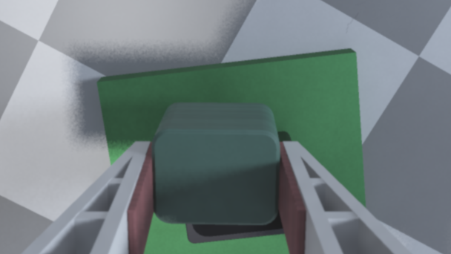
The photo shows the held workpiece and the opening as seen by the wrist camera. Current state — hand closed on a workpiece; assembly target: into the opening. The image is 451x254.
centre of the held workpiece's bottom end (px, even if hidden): (218, 143)
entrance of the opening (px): (240, 194)
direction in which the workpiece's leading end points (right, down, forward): [0.04, -0.23, 0.97]
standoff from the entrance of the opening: 9.3 mm
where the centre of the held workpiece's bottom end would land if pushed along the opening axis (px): (218, 132)
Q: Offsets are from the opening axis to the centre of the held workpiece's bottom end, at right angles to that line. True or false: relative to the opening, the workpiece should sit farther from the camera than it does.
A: True
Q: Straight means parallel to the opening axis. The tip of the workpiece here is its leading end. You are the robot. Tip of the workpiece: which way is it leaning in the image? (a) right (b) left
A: a
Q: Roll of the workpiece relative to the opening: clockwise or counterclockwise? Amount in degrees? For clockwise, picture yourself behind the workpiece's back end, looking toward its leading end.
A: 7 degrees clockwise
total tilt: 2 degrees
